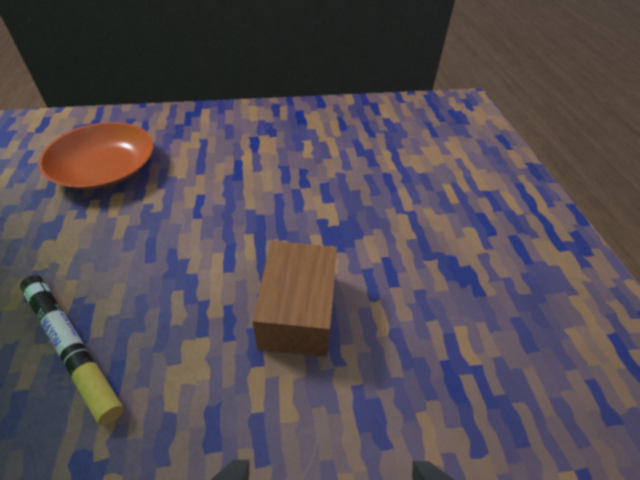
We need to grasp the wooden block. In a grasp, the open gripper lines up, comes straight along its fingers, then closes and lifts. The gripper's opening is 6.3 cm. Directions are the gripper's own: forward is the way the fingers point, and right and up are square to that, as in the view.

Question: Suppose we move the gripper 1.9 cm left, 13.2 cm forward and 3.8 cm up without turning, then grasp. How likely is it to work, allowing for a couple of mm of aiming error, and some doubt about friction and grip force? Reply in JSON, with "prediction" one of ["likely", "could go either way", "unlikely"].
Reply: {"prediction": "likely"}
